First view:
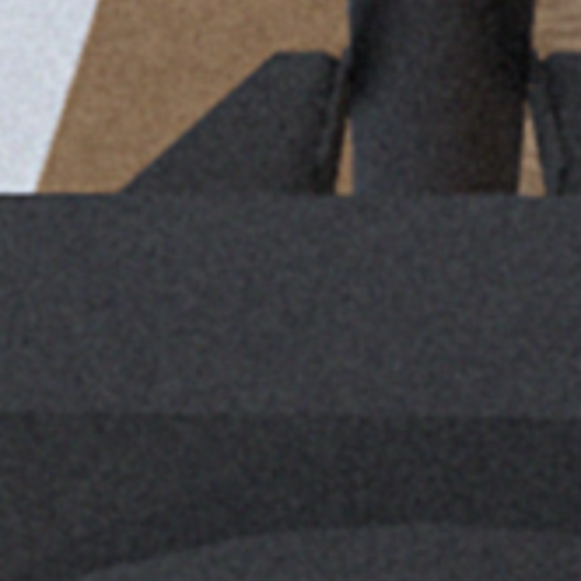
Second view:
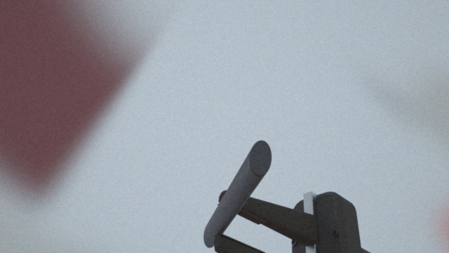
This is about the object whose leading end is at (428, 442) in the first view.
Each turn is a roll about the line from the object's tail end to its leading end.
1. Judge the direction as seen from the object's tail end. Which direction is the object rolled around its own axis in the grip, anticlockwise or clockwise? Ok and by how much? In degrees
7° anticlockwise

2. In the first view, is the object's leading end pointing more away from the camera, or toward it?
Away

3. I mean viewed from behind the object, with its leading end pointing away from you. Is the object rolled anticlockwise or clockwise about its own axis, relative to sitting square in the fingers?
Anticlockwise
